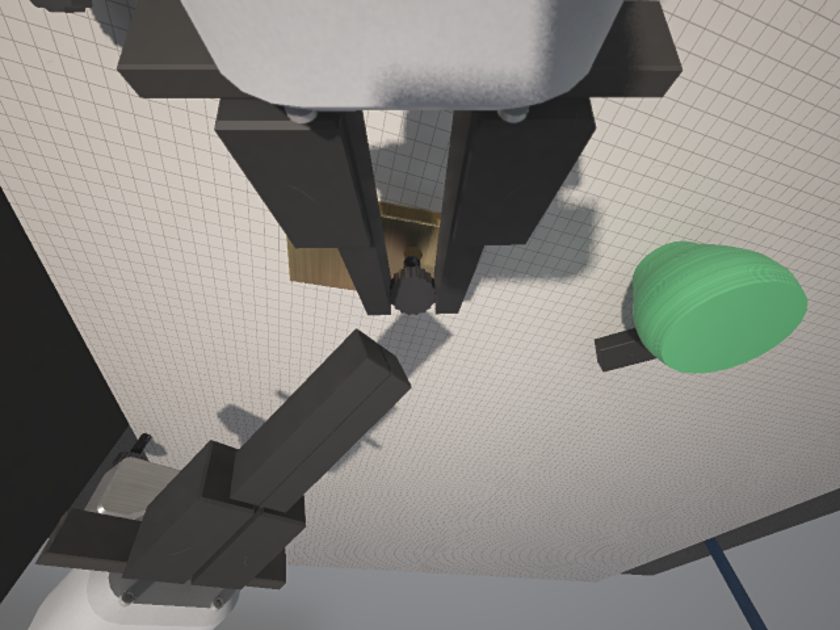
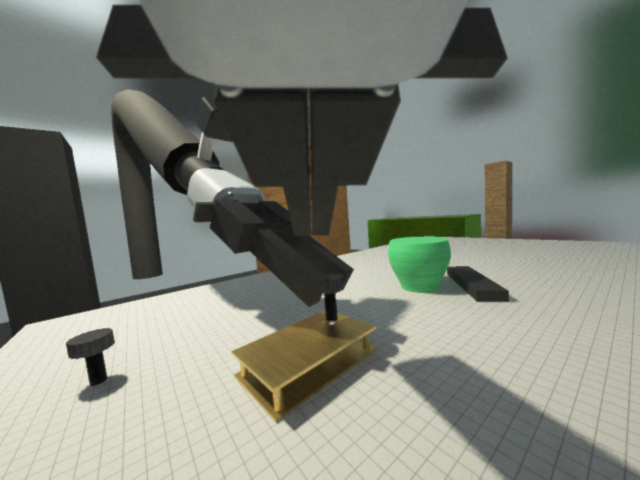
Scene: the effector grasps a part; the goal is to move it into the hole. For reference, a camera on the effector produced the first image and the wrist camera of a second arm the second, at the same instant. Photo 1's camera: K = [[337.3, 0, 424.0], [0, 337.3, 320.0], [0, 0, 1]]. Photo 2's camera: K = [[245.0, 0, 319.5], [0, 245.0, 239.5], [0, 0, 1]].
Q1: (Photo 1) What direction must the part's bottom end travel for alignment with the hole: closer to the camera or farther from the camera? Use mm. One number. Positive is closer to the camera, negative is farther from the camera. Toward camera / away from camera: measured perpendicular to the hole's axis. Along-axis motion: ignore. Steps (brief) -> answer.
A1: Photo 1: tip at (411, 262), hole at (413, 255)
Photo 2: tip at (331, 319), hole at (328, 321)
Let g be the gap along the axis, d the offset away from photo 1's camera, and s the offset to the right in photo 1
s ≈ -0.5 mm
In photo 1 it looks 4.5 mm out along the axis: 0.51 g + 0.86 d = 4.5
In photo 2 it looks 1.6 mm out along the axis: 0.91 g - 0.26 d + 0.32 s = 1.6
Solving: g = 2.9 mm, d = 3.5 mm
Final answer: 3.5
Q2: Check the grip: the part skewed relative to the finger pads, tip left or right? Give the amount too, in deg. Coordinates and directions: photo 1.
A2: 0°
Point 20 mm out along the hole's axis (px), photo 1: (412, 274)
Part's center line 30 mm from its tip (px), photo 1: (412, 292)
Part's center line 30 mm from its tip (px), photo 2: (328, 281)
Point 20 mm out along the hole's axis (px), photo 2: (327, 297)
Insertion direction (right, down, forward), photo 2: [0.08, 0.99, 0.11]
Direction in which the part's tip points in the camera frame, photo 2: [0.08, 0.99, 0.07]
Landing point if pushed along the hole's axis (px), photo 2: (332, 323)
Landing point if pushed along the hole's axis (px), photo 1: (412, 260)
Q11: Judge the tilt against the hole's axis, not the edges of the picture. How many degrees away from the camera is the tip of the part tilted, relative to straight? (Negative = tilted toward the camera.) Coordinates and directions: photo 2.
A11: -2°
